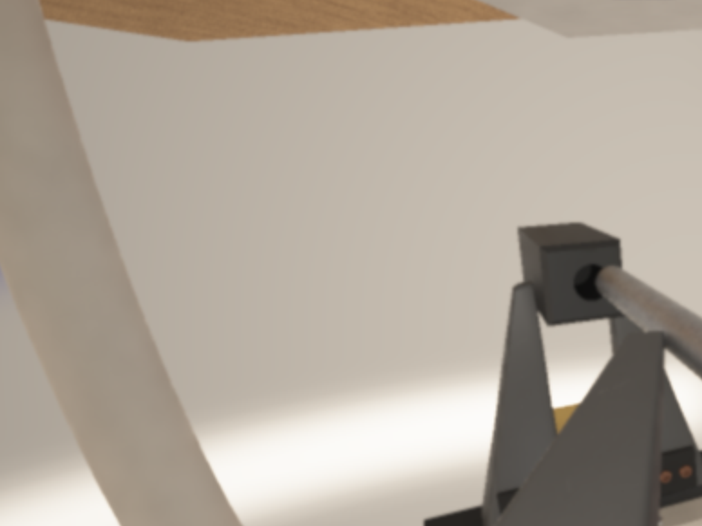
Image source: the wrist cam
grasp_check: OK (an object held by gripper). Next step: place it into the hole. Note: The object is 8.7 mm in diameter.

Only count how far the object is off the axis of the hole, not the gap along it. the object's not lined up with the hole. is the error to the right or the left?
to the right
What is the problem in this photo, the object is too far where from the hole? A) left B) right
B
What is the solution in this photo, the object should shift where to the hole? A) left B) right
A
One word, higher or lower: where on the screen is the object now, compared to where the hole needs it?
higher
